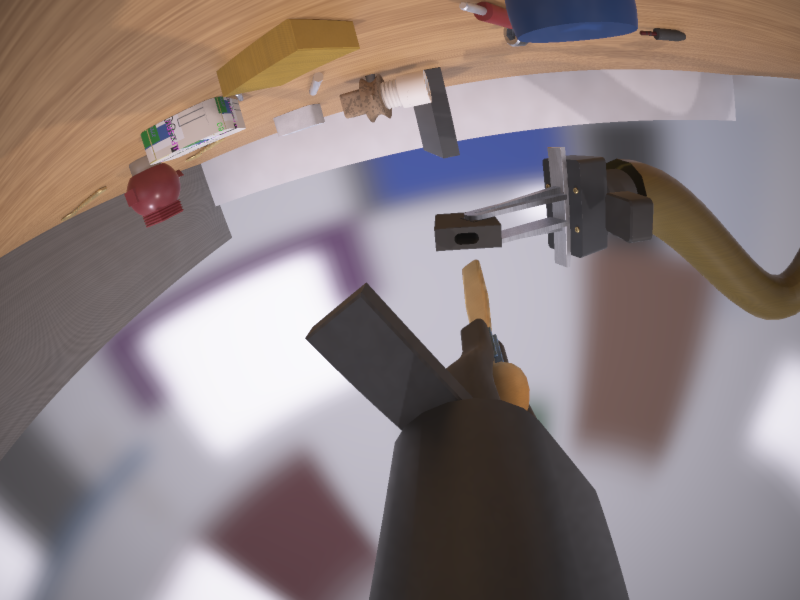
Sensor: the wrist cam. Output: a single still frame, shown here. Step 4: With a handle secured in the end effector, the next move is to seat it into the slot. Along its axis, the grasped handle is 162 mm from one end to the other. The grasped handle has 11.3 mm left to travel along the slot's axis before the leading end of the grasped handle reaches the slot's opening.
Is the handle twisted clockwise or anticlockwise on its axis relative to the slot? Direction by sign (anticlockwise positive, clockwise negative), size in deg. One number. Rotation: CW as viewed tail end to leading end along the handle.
+34
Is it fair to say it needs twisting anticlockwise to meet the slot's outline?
No
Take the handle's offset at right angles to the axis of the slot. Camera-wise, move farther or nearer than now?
Nearer
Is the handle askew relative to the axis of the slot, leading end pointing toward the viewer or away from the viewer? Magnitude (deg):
0 deg
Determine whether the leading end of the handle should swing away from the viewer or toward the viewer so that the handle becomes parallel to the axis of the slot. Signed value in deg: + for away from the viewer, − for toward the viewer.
0
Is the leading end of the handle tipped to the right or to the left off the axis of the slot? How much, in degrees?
right, 1 deg
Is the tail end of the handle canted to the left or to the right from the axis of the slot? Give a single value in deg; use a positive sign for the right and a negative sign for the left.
-1
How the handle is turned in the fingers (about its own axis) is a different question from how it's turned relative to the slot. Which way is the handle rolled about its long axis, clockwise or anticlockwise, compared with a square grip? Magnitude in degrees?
0 deg
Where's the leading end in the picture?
(470, 264)
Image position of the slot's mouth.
(466, 238)
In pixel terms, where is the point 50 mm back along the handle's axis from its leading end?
(475, 294)
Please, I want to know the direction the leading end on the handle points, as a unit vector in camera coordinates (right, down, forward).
[0.12, -0.41, 0.91]
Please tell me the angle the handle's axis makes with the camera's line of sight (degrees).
19 deg
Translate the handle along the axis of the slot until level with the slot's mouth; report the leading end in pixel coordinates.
(469, 259)
